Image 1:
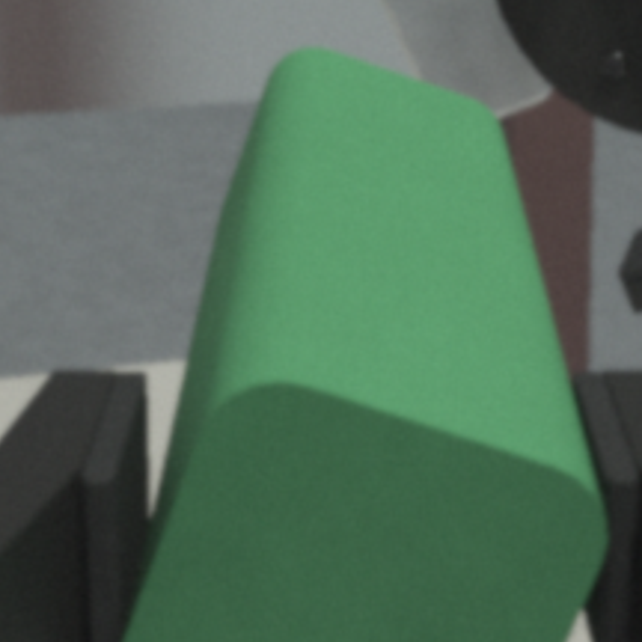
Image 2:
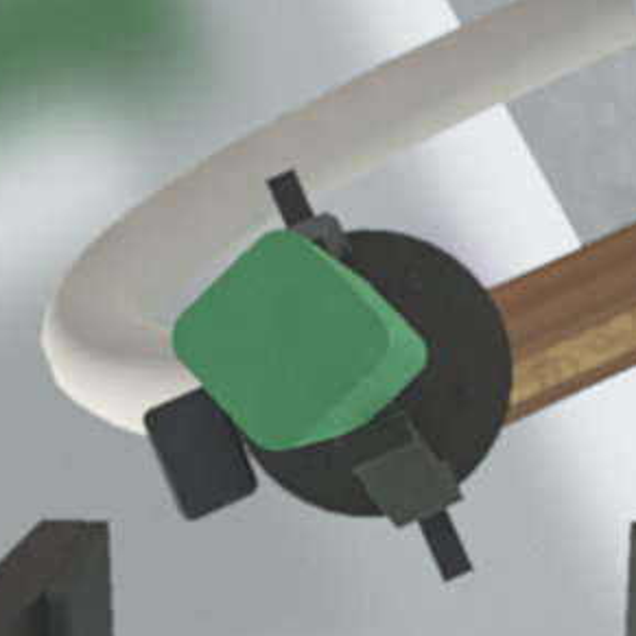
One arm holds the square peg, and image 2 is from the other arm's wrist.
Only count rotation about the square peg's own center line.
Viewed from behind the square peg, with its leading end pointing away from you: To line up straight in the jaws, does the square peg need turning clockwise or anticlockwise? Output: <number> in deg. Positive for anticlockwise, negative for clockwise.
+20
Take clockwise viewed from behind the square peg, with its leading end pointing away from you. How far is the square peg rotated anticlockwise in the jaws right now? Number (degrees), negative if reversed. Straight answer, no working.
-20
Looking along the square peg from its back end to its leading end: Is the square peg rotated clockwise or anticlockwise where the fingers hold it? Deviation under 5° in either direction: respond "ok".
clockwise
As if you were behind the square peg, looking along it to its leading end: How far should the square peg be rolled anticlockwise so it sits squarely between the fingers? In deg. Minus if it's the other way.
+20
